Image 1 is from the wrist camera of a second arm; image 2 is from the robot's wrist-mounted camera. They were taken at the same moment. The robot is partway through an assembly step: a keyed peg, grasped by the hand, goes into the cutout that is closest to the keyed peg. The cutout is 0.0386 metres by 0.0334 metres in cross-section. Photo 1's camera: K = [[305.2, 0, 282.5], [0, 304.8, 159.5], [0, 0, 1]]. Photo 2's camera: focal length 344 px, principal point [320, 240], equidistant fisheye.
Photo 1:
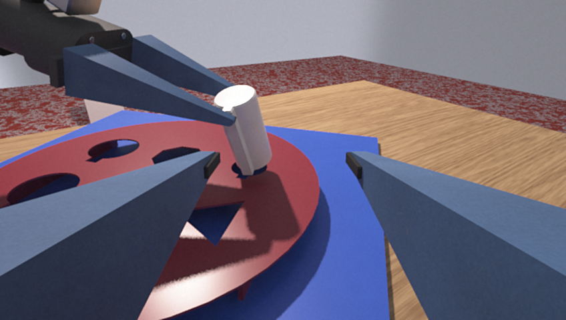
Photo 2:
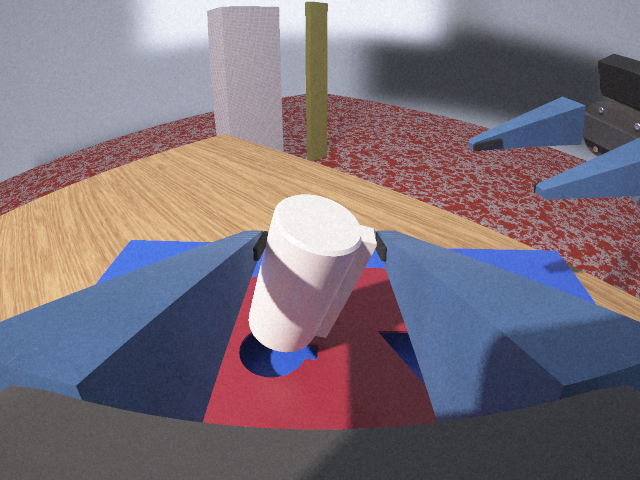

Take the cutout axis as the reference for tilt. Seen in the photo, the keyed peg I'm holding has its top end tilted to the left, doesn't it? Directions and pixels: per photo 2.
No
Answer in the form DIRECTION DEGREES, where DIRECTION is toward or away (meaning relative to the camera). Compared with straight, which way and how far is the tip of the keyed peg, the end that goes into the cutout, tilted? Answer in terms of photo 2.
away 11
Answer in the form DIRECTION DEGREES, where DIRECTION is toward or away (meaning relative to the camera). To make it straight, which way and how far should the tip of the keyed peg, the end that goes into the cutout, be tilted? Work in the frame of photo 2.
toward 11
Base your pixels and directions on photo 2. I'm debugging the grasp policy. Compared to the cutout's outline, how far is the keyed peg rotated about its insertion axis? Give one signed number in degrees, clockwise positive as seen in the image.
-3°
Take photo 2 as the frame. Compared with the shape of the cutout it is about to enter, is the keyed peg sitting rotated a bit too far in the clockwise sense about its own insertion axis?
No
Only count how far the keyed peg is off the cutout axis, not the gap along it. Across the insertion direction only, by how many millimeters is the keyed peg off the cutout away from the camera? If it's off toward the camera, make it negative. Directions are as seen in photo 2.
+5.5 mm
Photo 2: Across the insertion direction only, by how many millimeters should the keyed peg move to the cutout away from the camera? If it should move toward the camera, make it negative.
-5.5 mm
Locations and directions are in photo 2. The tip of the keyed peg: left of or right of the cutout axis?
right
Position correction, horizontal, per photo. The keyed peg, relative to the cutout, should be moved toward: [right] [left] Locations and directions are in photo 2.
Left
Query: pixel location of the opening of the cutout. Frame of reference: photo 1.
[249, 166]
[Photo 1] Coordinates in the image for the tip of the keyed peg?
[254, 158]
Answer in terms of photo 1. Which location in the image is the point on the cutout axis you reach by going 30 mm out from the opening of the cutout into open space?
[248, 137]
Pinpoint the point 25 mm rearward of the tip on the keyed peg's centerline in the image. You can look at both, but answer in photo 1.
[247, 136]
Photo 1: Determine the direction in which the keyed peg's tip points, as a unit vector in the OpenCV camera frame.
[0.17, 0.73, 0.66]
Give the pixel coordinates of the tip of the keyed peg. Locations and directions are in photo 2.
[282, 323]
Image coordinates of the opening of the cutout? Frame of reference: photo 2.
[272, 349]
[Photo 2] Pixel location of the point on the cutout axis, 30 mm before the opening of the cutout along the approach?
[266, 305]
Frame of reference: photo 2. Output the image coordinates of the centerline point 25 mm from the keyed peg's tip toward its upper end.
[294, 291]
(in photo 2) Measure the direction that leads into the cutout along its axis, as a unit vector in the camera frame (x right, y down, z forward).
[0.00, 0.84, 0.54]
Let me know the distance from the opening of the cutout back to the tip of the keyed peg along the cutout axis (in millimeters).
12.0
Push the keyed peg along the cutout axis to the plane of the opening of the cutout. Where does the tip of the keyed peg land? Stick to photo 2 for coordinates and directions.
[284, 339]
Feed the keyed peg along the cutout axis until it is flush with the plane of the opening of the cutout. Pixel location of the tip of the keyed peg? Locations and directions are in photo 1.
[254, 170]
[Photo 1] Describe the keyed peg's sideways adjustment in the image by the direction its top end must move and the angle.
Right, 12°
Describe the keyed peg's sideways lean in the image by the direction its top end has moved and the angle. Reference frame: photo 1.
Left, 12°
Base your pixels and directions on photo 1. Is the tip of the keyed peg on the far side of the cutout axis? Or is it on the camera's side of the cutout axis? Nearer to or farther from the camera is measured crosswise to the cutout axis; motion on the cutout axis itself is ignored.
camera's side
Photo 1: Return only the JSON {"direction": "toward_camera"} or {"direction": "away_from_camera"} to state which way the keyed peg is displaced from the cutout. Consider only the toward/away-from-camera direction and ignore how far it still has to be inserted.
{"direction": "toward_camera"}
